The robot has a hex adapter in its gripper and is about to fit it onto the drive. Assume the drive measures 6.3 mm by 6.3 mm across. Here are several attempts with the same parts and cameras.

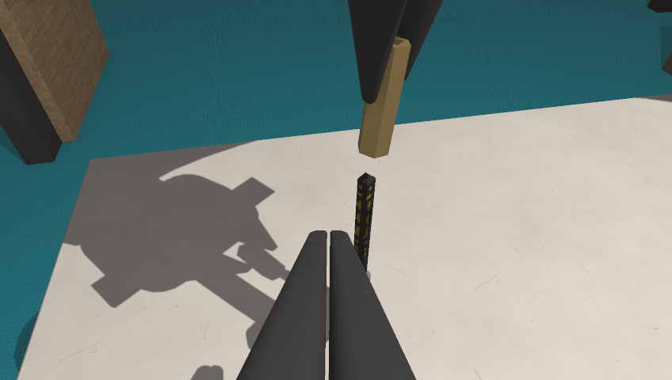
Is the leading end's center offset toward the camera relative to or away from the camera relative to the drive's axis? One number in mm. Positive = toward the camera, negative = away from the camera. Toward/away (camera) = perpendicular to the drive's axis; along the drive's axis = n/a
1.0

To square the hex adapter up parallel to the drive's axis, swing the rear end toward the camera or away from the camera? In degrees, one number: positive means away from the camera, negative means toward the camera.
-6.7

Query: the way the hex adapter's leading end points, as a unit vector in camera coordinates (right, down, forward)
[-0.10, 0.79, 0.61]

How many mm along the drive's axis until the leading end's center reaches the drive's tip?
16.7 mm

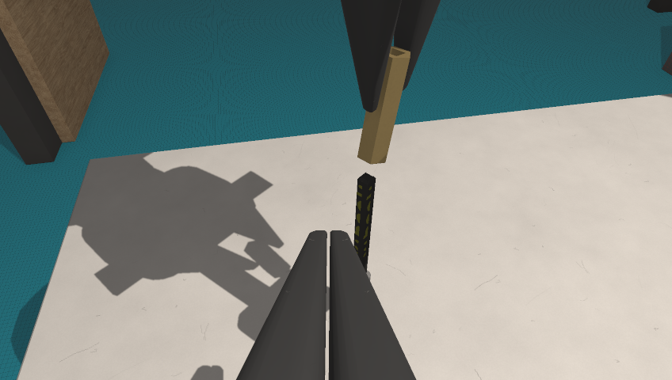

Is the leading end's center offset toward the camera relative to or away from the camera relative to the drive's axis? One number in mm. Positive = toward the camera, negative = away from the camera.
-1.7

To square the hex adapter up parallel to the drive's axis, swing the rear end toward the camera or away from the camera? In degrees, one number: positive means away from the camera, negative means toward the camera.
-7.8

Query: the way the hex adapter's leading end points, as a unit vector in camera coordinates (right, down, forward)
[-0.12, 0.79, 0.60]

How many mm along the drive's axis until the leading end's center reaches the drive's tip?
11.0 mm

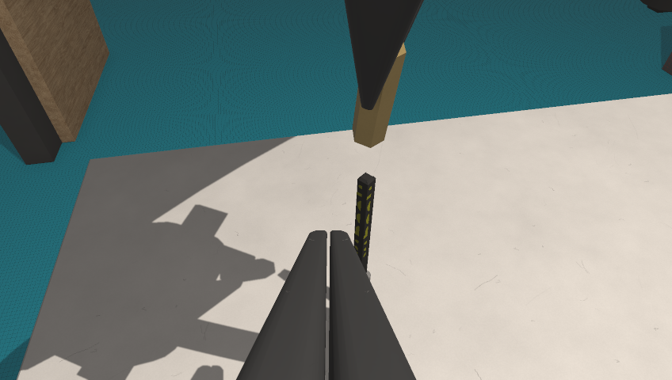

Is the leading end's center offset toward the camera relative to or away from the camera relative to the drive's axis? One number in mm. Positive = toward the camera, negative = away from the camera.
0.8

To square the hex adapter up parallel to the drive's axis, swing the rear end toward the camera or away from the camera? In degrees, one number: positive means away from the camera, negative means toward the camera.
15.6

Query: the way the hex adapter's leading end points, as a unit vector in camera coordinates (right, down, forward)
[-0.05, 0.50, 0.86]

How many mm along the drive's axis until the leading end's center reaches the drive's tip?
24.5 mm

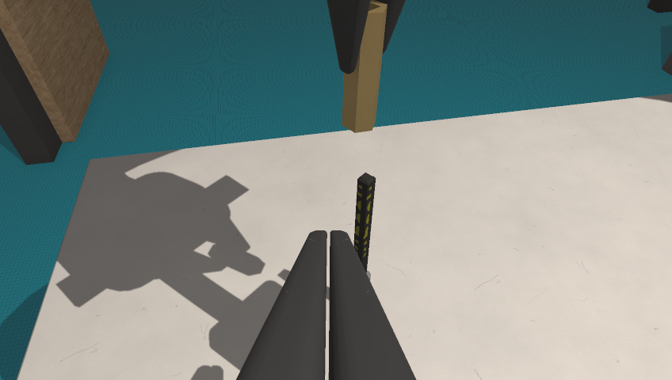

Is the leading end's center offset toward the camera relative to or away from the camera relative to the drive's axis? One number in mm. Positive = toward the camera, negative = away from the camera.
1.1

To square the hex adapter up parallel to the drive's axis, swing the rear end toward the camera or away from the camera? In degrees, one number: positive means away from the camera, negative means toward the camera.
-1.0

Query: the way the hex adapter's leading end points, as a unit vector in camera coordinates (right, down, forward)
[-0.02, 0.73, 0.68]

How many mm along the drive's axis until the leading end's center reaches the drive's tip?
30.0 mm

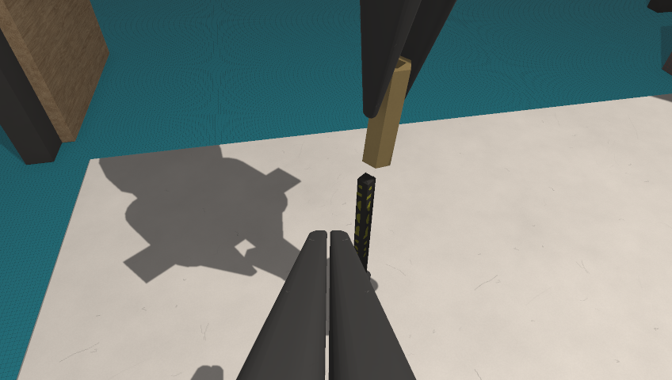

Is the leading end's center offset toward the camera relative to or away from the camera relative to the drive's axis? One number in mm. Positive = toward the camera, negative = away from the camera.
-3.0

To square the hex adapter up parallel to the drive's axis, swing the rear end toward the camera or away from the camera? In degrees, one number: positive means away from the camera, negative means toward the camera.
0.4

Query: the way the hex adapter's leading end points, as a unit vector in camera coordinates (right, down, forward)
[-0.07, 0.71, 0.70]

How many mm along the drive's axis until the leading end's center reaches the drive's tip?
8.8 mm

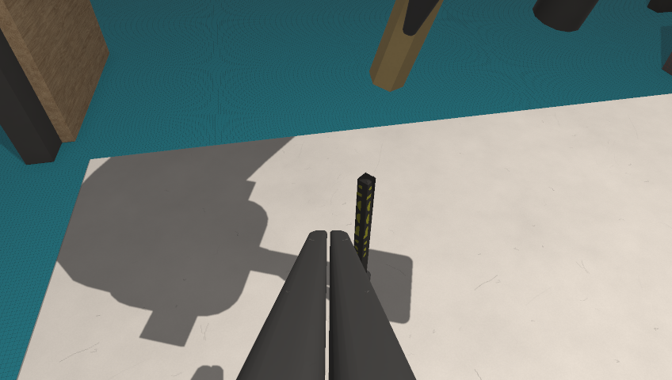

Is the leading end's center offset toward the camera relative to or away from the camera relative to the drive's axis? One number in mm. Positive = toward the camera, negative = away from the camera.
-4.4

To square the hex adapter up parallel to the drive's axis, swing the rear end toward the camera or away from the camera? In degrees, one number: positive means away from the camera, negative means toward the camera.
8.6

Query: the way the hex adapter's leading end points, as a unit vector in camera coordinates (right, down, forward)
[-0.23, 0.57, 0.79]

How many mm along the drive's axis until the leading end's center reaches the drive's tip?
47.7 mm
